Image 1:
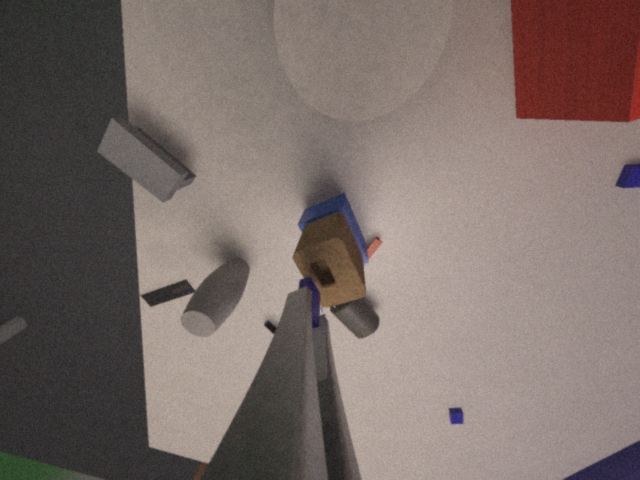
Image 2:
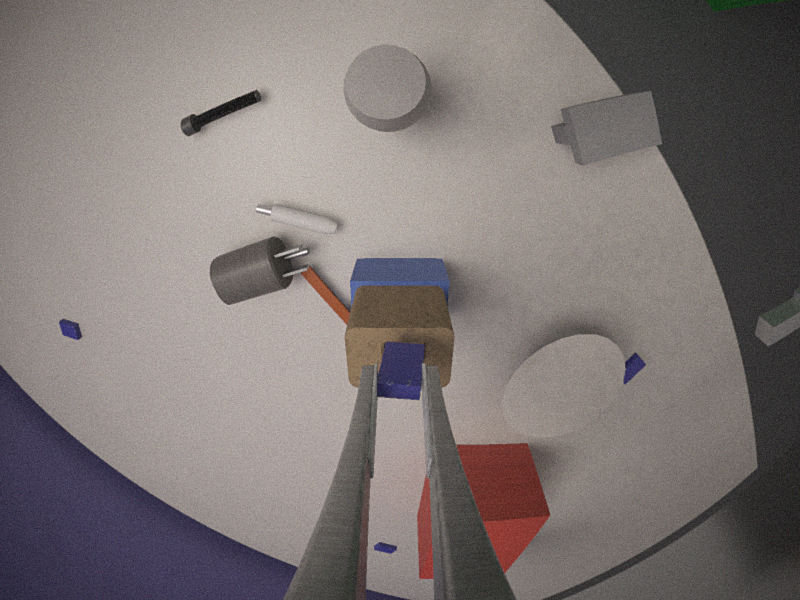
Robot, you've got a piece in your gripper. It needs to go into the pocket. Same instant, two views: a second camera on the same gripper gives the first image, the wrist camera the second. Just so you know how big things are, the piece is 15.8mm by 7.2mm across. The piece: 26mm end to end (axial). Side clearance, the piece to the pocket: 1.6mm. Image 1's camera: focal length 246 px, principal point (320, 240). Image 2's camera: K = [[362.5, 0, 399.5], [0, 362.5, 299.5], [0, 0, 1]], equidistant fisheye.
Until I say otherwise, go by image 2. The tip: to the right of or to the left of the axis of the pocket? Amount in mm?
Left, 0.1 mm

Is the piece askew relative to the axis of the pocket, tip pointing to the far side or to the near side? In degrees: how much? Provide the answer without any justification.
Near side, 2°

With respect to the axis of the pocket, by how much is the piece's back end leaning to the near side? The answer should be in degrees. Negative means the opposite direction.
-2

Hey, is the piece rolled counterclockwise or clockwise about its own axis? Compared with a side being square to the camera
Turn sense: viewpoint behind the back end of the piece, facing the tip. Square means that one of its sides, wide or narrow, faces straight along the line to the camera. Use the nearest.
Counterclockwise

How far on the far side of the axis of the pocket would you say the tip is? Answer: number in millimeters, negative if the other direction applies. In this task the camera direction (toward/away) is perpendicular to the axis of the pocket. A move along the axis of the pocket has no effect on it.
-7.9

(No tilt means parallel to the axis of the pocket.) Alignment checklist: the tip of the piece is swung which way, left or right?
right

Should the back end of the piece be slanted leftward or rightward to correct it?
It should be slanted rightward.

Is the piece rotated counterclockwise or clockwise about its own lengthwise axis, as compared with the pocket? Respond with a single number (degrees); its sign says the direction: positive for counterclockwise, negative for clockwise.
0
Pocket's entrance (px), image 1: (322, 274)
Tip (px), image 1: (310, 286)
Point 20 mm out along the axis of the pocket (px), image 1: (319, 294)
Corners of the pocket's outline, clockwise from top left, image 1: (309, 265), (324, 260), (336, 283), (321, 287)
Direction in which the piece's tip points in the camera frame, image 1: [0.03, -0.53, 0.85]
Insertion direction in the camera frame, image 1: [0.11, -0.46, 0.88]
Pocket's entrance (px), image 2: (405, 353)
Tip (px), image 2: (405, 349)
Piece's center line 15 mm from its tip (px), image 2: (401, 373)
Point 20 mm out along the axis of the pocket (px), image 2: (405, 381)
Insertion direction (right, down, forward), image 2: [0.00, -0.46, 0.89]
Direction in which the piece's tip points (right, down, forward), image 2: [0.11, -0.48, 0.87]
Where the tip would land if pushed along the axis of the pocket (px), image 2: (404, 338)
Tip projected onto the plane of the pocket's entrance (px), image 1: (312, 278)
